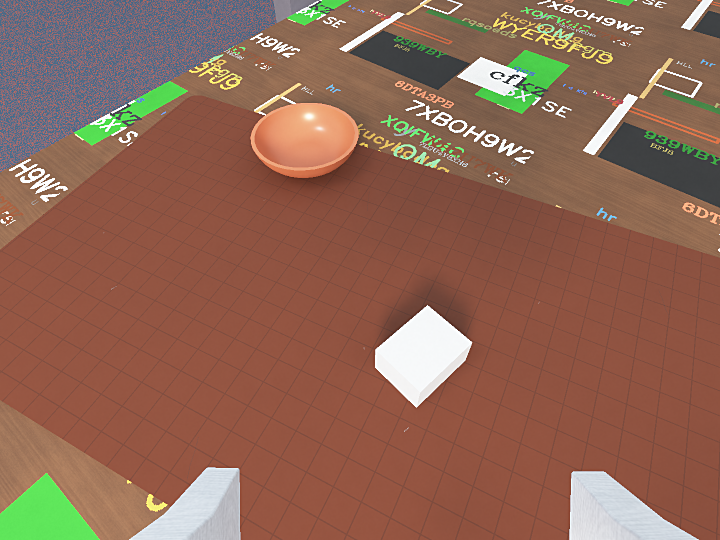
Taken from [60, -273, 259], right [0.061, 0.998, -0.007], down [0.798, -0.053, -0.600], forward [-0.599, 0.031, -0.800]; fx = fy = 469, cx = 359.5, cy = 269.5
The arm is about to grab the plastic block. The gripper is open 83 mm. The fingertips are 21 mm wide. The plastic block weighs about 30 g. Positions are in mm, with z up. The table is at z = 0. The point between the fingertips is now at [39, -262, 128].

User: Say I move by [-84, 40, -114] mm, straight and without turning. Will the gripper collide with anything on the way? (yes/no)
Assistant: no

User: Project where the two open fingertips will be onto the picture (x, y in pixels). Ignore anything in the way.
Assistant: [369, 377] and [519, 378]

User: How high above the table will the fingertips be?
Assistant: 15 mm
